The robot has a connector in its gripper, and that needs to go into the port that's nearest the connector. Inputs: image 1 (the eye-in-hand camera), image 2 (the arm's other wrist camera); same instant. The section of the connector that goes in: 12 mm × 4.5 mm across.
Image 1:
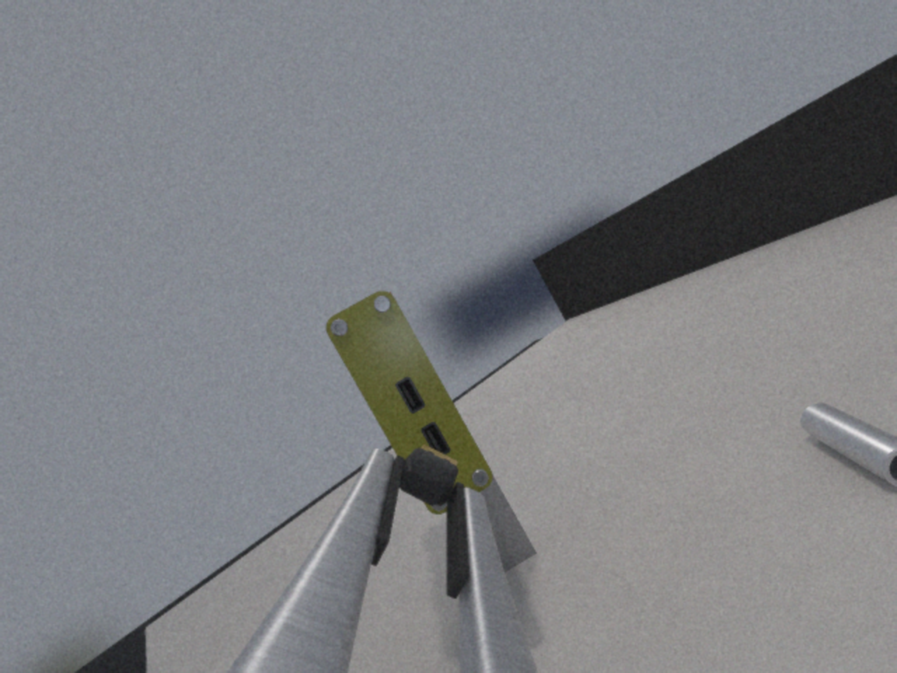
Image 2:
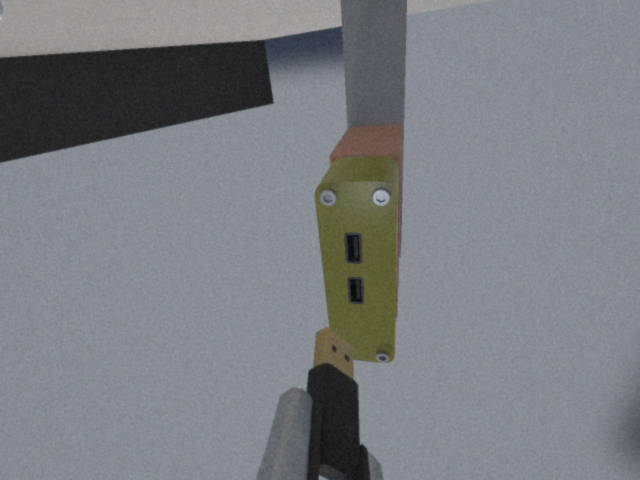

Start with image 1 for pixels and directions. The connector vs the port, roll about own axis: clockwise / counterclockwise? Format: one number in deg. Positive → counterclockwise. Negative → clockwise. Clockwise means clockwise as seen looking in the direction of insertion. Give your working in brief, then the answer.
Across its tip, its midline runs from (420, 450) to (455, 468)
Matched to the port, that would run from (428, 442) to (447, 476)
So it's rolled about 36° counterclockwise
Final answer: 36
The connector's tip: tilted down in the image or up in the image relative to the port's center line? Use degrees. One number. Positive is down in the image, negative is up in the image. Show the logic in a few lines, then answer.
Tip at (437, 459)
30 mm back along its center line: (423, 483)
If it were straight, that would be at (446, 490)
The difference has a component of 7.1 px up in the image
At about 4.02 px/mm, that's 7.1 / 4.02 = 1.8 mm
Its back end leans asin(1.8 / 30) = 3° that way, so its tip points down in the image
Final answer: 3
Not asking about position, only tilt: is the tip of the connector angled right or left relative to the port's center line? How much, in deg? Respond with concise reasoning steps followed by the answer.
Tip at (437, 459)
30 mm back along its center line: (423, 483)
If it were straight, that would be at (446, 490)
The difference has a component of 22.9 px left
At about 4.02 px/mm, that's 22.9 / 4.02 = 5.7 mm
Its back end leans asin(5.7 / 30) = 11° that way, so its tip points right
Final answer: Right, 11°
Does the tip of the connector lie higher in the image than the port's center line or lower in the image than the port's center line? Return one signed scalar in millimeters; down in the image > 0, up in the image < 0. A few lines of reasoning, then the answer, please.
Tip at (437, 459), port at (435, 440)
Gap along the axis ≈ 44.4 mm
Pushed straight in, it lands at (429, 430)
Its miss has a component of 9.4 px up in the image
Scale that way ≈ 2.47 px/mm
Offset = 9.4 / 2.47 = 3.8 mm
Final answer: -3.8
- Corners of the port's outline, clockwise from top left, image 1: (423, 429), (433, 423), (448, 450), (438, 456)
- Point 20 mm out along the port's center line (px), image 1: (439, 452)
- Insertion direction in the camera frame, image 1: [-0.09, -0.01, 1.00]
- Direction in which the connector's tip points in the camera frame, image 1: [0.10, 0.05, 0.99]
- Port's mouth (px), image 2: (353, 248)
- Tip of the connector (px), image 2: (335, 339)
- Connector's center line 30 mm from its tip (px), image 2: (331, 451)
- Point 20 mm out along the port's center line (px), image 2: (345, 277)
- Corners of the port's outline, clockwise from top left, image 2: (346, 234), (358, 235), (360, 261), (348, 261)
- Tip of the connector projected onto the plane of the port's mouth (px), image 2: (354, 258)
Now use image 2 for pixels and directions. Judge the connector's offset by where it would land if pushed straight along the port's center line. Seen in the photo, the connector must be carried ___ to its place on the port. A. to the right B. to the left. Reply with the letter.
B
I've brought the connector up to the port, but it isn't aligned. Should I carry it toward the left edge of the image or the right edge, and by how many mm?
The left edge, 1.3 mm
